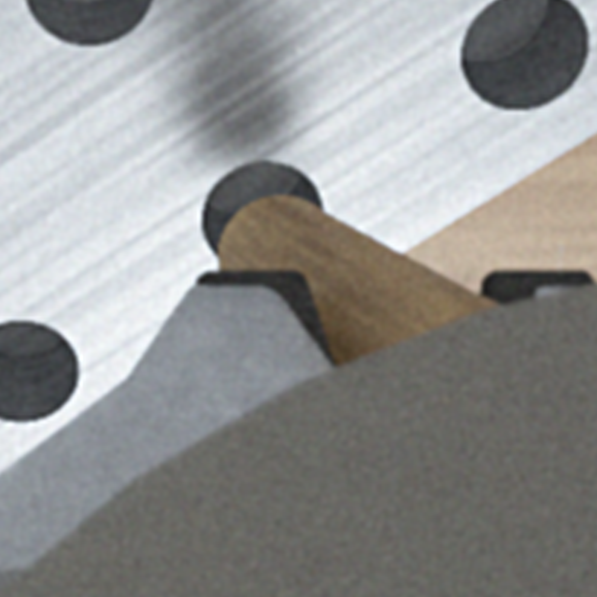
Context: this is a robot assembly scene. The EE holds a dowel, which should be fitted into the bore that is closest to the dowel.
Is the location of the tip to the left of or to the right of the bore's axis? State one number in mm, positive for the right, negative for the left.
0
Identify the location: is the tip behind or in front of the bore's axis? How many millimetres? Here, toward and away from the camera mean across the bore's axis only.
0 mm
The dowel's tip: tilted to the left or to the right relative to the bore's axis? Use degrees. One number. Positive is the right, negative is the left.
-10
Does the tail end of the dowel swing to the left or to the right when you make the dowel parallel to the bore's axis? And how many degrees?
left, 10°
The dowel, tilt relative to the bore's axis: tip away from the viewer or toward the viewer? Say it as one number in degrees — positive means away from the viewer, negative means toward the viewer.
14
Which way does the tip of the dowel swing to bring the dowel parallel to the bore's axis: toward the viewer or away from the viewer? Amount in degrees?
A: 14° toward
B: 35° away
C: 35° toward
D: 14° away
A
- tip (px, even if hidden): (275, 255)
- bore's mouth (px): (262, 218)
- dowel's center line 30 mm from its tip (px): (373, 325)
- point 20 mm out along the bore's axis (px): (293, 319)
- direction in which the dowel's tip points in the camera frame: [-0.12, -0.15, 0.98]
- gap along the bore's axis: 8 mm
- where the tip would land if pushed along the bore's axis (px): (263, 216)
